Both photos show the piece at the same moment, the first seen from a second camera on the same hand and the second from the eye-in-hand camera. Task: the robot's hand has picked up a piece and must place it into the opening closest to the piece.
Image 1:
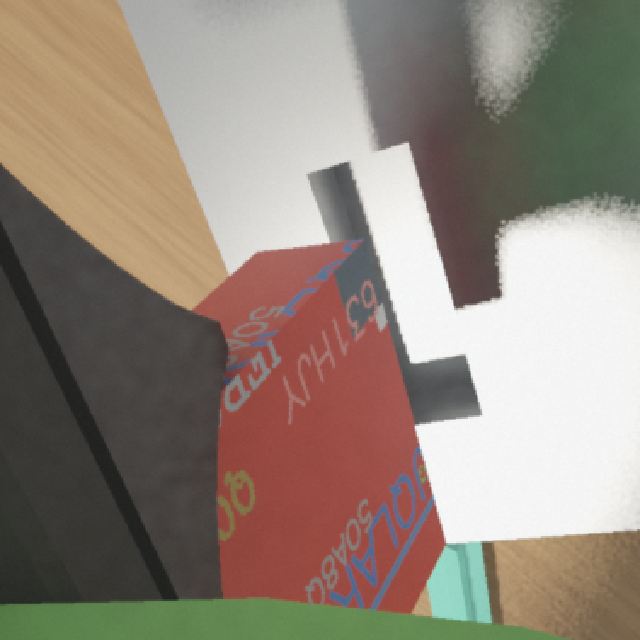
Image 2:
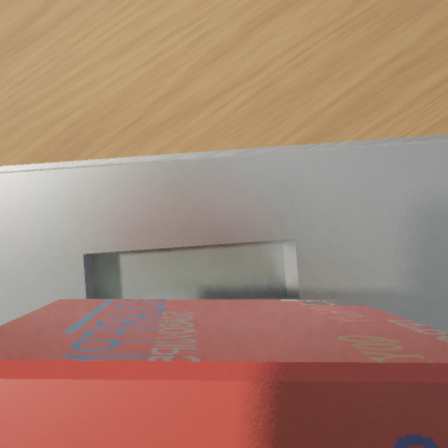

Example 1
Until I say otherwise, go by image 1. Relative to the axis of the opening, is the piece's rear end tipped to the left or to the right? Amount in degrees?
8° left
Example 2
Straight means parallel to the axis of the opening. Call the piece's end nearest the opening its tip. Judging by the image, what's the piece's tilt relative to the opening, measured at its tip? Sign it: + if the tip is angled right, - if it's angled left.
8°
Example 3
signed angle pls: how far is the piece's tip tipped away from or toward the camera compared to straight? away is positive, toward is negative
-8°
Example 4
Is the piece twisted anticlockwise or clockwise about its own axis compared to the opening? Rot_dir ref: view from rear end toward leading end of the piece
Clockwise
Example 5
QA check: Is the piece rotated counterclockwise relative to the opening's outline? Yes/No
No
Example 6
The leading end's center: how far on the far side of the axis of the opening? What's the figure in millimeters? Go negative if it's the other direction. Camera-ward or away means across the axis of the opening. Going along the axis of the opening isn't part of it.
-0.6
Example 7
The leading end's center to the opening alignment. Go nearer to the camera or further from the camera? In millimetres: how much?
0.6 mm further
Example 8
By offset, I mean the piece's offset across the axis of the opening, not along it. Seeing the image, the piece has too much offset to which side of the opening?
The right
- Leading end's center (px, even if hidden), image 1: [361, 402]
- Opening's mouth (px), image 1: [399, 301]
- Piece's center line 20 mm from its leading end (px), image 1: [286, 507]
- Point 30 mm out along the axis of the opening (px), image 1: [350, 403]
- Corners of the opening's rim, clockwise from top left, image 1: [306, 173], [407, 142], [483, 416], [392, 428]
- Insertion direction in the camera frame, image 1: [0.32, -0.56, 0.77]
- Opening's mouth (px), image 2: [191, 283]
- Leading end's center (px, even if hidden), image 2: [202, 347]
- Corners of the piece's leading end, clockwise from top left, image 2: [67, 305], [339, 305], [345, 392], [64, 390]
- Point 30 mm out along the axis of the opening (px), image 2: [204, 339]
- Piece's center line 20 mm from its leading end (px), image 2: [209, 385]
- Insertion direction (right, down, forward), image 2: [0.01, 0.02, 1.00]
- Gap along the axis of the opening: 29.6 mm
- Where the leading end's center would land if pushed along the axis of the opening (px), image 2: [190, 289]
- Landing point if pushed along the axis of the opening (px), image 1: [408, 301]
